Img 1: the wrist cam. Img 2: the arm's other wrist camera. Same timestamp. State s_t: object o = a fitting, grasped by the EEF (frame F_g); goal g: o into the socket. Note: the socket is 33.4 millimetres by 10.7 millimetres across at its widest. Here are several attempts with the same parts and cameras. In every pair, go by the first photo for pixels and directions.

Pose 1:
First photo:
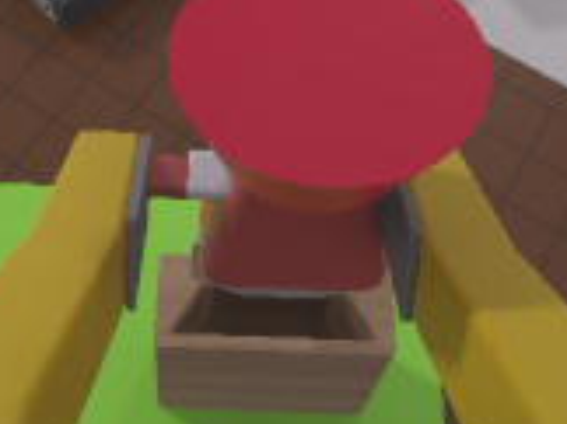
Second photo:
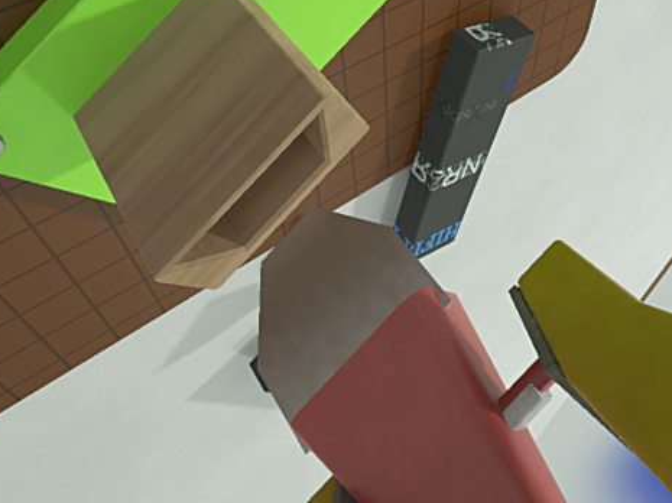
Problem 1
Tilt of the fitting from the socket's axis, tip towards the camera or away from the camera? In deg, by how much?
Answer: 0.0°
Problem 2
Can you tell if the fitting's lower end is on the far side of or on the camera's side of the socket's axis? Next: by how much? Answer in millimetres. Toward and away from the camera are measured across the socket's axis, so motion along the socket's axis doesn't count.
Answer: 0 mm
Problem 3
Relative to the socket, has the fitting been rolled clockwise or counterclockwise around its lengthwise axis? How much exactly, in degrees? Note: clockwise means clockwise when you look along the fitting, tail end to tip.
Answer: 0.0°
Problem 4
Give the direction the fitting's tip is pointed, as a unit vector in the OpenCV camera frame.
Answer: [-0.05, 0.57, 0.82]

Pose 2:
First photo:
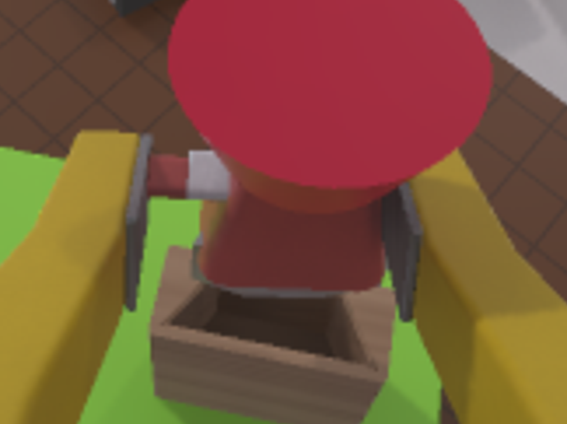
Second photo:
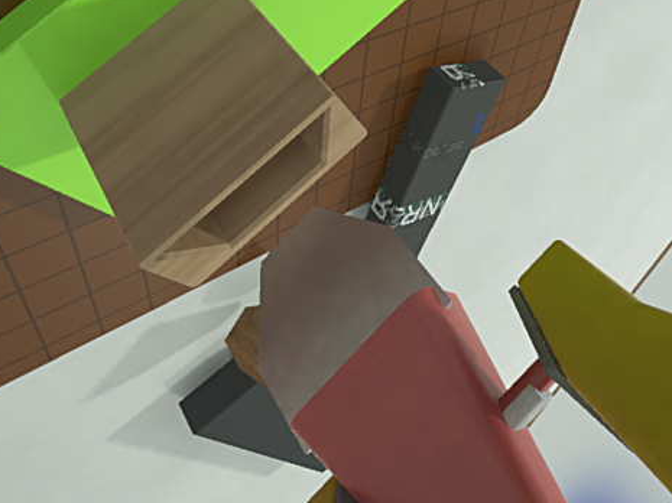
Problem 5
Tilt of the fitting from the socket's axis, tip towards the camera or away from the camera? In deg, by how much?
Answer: 0.0°
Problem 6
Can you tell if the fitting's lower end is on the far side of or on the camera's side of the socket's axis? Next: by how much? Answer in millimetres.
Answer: Far side, 1 mm
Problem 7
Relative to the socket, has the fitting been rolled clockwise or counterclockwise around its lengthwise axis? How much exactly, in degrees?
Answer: Counterclockwise, 9.2°
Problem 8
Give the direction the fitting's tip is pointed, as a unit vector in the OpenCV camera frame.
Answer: [-0.05, 0.57, 0.82]
